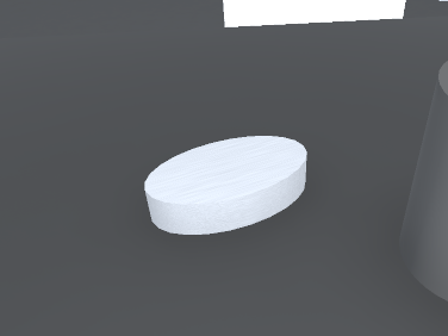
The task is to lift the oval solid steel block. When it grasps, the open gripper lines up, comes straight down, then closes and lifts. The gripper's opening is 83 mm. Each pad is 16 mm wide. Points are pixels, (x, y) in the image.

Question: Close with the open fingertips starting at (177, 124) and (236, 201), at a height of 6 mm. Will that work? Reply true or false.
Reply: false
